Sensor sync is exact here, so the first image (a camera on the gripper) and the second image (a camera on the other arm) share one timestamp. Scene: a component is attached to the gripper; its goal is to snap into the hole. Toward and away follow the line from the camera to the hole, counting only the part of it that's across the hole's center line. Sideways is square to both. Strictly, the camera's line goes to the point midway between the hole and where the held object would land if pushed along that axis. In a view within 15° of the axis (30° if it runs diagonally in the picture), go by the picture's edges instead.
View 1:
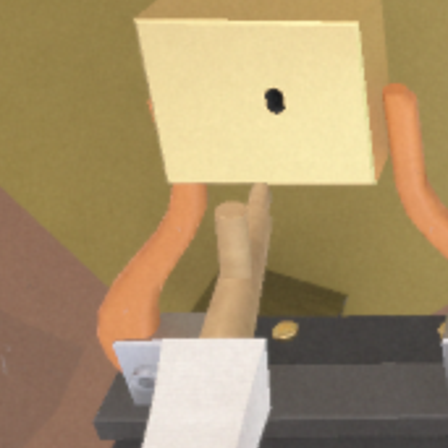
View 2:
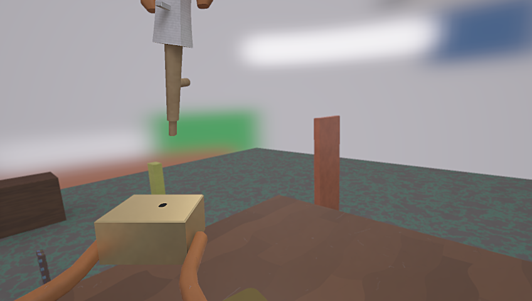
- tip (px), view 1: (261, 193)
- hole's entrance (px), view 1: (274, 101)
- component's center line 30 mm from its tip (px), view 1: (219, 370)
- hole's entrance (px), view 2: (162, 205)
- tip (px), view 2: (172, 134)
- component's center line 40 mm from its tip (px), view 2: (174, 12)
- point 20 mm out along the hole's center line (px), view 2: (158, 154)
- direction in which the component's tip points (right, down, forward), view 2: [-0.13, 0.94, 0.32]
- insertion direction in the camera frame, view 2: [0.00, 0.98, 0.19]
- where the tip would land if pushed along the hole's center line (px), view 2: (177, 205)
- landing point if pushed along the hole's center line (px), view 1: (317, 104)

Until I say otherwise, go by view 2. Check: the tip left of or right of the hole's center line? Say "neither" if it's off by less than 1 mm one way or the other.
right

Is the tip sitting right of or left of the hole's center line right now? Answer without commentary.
right

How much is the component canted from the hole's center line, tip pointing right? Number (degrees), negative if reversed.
-4

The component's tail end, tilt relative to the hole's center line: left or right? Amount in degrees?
right, 4°

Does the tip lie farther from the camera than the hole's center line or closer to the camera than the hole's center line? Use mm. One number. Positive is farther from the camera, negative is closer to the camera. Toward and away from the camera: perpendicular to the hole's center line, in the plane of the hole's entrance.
-2.6

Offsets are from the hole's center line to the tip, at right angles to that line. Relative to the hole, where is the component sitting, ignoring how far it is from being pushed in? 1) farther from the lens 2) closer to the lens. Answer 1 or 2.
2

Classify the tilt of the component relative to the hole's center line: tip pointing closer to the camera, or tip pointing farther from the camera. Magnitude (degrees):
farther, 10°

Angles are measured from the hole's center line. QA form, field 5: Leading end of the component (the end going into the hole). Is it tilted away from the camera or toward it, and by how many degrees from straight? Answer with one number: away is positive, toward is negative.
10°

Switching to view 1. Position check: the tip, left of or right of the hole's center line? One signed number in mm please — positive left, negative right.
-5.9
